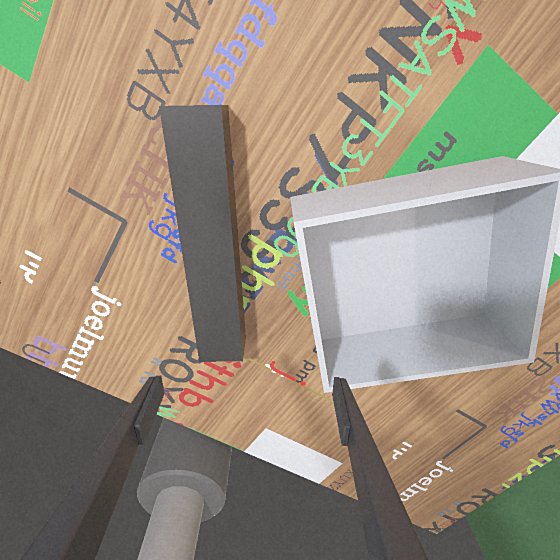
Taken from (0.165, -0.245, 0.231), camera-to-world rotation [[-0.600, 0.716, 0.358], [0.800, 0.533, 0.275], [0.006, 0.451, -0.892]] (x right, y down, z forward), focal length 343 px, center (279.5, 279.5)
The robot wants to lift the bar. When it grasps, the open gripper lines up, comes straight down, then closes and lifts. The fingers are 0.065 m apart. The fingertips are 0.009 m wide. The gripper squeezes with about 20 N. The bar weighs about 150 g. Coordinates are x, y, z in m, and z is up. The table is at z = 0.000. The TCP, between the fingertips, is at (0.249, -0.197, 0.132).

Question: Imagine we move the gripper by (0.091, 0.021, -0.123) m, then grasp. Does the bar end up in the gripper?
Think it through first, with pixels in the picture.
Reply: Open fingertips: (177, 354) and (257, 355)
Their height above the table: 0.008 m
Way in: clear.
Between the pads: nothing. They close 0.005 m to the side of it.
Answer: No

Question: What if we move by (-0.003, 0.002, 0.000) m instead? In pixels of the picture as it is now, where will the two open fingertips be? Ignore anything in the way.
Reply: (171, 380) and (342, 382)

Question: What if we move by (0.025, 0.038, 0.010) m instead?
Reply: (209, 481) and (366, 481)
